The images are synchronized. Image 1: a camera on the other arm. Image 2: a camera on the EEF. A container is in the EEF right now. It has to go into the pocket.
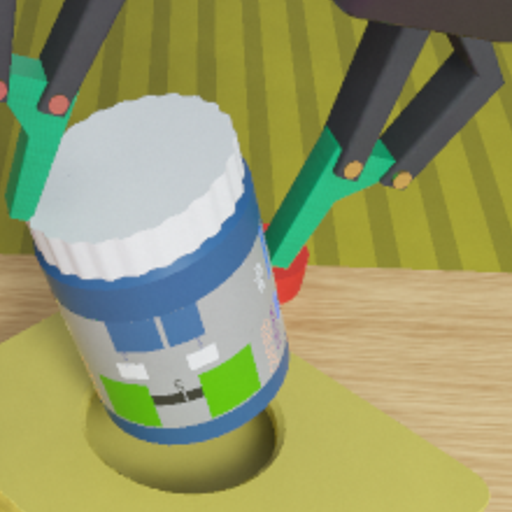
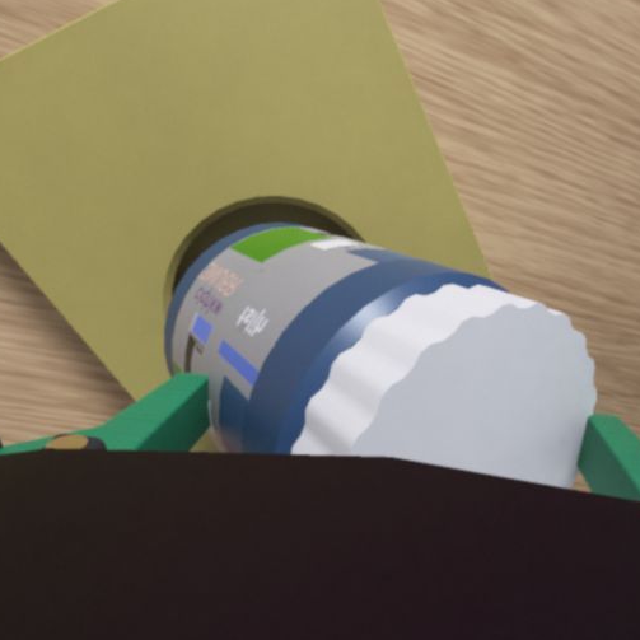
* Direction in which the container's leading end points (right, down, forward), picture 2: [-0.58, -0.31, 0.75]
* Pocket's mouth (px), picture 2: [280, 308]

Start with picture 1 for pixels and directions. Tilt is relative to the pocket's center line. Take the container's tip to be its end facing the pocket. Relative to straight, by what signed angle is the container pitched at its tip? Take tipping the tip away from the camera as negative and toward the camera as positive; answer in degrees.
-8°
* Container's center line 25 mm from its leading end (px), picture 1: [174, 318]
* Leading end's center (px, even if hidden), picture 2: [276, 331]
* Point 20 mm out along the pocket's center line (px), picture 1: [189, 371]
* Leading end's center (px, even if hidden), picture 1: [193, 373]

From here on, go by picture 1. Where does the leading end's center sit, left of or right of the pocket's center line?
Right

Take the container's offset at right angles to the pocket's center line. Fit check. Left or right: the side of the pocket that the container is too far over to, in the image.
Right

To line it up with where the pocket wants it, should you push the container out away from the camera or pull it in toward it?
Pull in
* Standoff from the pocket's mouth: 17.0 mm
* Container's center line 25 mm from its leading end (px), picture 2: [319, 361]
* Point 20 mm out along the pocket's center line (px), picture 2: [284, 328]

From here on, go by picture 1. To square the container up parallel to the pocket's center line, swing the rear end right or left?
Right
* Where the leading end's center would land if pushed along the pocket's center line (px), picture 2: [273, 314]
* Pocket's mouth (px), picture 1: [181, 417]
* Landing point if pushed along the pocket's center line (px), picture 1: [186, 412]

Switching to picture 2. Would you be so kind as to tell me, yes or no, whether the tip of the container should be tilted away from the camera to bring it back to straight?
Yes

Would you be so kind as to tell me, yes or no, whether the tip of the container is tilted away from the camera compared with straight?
No
